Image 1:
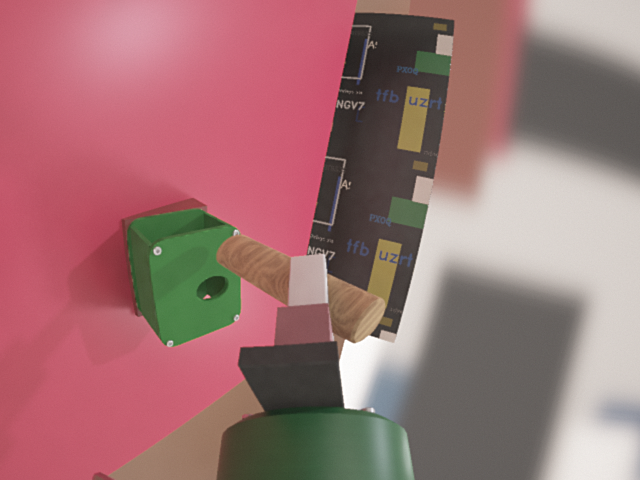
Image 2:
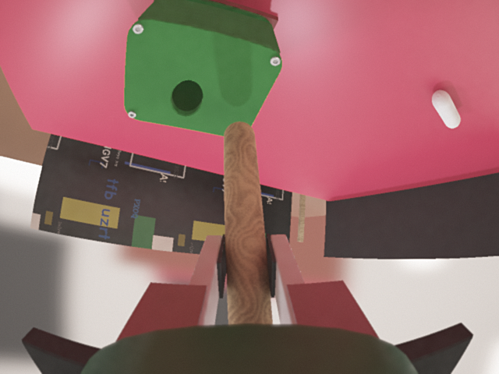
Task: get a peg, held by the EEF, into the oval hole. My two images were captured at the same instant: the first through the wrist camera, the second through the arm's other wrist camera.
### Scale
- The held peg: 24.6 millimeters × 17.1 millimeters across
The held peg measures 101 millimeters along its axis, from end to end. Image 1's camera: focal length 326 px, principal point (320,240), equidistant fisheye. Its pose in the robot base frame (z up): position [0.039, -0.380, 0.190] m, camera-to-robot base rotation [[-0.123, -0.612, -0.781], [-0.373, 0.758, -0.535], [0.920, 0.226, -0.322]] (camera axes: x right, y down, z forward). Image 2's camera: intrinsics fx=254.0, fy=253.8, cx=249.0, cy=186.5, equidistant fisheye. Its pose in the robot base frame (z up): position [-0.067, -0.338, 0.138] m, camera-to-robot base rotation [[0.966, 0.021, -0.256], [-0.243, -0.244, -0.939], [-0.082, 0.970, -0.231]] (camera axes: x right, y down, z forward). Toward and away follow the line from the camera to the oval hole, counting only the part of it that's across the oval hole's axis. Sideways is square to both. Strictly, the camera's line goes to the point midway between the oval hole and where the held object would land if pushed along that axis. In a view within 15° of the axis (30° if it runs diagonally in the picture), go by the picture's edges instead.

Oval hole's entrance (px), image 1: (212,288)
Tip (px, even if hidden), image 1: (231,249)
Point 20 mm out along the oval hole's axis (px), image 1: (229,301)
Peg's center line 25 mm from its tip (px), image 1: (256,262)
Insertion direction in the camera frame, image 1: [-0.73, -0.31, 0.60]
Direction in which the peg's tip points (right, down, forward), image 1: [-0.74, -0.28, 0.61]
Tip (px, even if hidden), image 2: (239,136)
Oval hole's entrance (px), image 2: (186,99)
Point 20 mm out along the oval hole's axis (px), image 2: (181,123)
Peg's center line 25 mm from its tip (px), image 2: (241,173)
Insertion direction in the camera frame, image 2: [-0.04, -0.84, 0.53]
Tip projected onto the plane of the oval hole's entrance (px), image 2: (239,119)
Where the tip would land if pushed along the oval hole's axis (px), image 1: (220,241)

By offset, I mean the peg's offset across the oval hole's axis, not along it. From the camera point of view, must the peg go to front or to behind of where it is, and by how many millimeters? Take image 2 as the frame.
To front, 12.2 mm

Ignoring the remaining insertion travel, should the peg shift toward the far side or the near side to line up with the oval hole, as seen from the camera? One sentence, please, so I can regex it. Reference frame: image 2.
It should shift toward the near side.

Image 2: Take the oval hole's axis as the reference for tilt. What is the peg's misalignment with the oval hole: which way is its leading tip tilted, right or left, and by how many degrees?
Left, 2 degrees

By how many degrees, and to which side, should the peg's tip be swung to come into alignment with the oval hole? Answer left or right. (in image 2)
2 degrees, right

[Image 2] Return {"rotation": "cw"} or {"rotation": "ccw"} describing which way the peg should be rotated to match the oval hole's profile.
{"rotation": "cw"}

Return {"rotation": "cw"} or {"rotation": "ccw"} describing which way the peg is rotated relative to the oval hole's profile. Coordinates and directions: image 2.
{"rotation": "ccw"}

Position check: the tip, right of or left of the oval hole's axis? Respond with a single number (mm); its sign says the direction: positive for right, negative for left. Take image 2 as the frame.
30.6

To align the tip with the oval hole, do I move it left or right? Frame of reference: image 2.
Left

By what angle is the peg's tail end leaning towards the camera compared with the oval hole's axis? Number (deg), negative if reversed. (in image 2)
-1

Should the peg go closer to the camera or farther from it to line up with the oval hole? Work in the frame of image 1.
Farther

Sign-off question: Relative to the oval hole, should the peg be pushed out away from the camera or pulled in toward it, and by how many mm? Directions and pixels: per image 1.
Out away from the camera, 17.8 mm
